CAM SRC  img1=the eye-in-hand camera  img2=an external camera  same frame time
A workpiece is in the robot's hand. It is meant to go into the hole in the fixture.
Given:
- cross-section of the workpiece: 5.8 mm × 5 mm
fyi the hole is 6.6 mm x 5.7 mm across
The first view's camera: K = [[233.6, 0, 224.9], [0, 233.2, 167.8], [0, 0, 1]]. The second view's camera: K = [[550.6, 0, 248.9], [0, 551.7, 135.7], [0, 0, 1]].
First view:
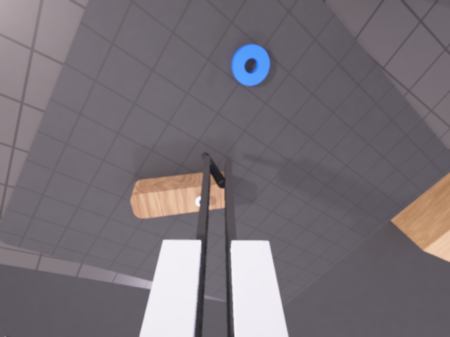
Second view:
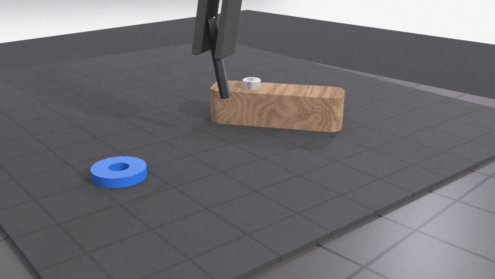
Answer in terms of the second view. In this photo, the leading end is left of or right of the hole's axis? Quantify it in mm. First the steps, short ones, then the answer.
Leading end at [225, 97], hole at [251, 79]
Gap along the axis ≈ 0.6 mm
Pushed straight in, it lands at [225, 98]
Its miss has a component of 26.2 px left
Scale that way ≈ 1.73 px/mm
Offset = 26.2 / 1.73 = 15.1 mm
=> 15.1 mm left
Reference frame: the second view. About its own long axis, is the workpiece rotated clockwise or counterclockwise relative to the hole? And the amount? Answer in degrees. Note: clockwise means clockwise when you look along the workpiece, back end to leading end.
Can't tell exactly from this view: probably between 20° clockwise and 22° counterclockwise. I'd look again from closer, or from another side.
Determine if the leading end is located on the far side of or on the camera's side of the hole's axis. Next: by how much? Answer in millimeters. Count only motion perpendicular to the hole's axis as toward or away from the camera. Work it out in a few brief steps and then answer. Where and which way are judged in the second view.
The second view: leading end at [225, 97], hole at [251, 79]
The first view: leading end at [204, 155], hole at [202, 202]
Let g be the gap along the axis, d the offset away from the second view's camera, and s the offset to the right in the second view
s ≈ -15.1 mm
In the second view it looks -9.8 mm out along the axis: 0.97 g + 0.25 d + 0.01 s = -9.8
In the first view it looks -32.8 mm out along the axis: 0.63 g + 0.76 d + 0.17 s = -32.8
Solving: g = 0.4 mm, d = -40.1 mm
=> 40.1 mm to the camera's side
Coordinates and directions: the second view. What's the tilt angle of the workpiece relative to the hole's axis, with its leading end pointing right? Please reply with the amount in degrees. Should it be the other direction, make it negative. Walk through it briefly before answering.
Leading end at [225, 97]
30 mm back along its center line: [214, 43]
If it were straight, that would be at [224, 42]
The difference has a component of 9.8 px left
At about 1.91 px/mm, that's 9.8 / 1.91 = 5.1 mm
Its back end leans asin(5.1 / 30) = 10° that way, so its leading end points right
=> 10
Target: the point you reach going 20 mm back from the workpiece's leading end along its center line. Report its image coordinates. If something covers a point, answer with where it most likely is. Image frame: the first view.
[212, 167]
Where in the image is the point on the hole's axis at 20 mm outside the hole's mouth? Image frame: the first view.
[204, 219]
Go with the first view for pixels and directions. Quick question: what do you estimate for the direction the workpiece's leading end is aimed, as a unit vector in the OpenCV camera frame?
[-0.31, -0.43, 0.85]
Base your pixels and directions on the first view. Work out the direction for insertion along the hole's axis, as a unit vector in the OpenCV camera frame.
[-0.16, -0.51, 0.85]
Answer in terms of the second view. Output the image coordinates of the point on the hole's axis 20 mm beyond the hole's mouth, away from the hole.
[251, 46]
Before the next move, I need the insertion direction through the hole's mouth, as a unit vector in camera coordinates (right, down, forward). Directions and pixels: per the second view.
[0.00, 0.94, 0.35]
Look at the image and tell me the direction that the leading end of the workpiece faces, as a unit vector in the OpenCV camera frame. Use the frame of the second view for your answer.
[0.17, 0.91, 0.37]
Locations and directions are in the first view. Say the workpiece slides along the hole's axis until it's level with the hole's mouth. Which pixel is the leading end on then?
[204, 154]
